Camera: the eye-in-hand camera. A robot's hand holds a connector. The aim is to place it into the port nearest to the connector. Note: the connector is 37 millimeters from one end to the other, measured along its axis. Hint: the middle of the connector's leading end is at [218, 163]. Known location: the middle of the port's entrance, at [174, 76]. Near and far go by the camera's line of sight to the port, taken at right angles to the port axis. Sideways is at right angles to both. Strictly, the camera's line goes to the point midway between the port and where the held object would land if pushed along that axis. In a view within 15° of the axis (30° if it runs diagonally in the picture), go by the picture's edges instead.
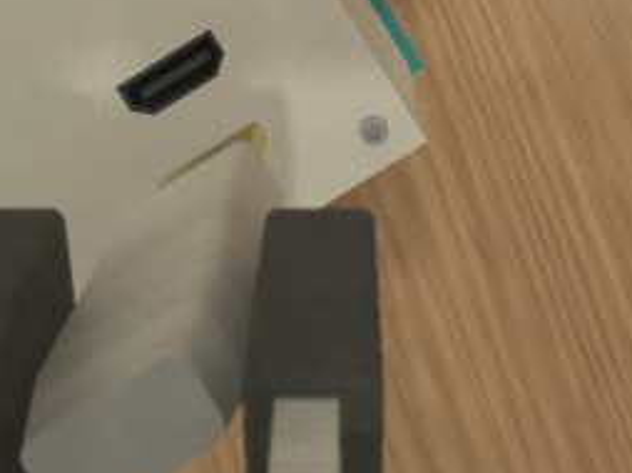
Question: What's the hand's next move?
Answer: Move the connector 10.3 mm left and 2.2 mm towards the camera. Then guide it straight in.
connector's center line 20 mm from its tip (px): [180, 275]
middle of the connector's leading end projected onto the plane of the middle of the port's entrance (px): [233, 121]
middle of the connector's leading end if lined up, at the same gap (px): [152, 112]
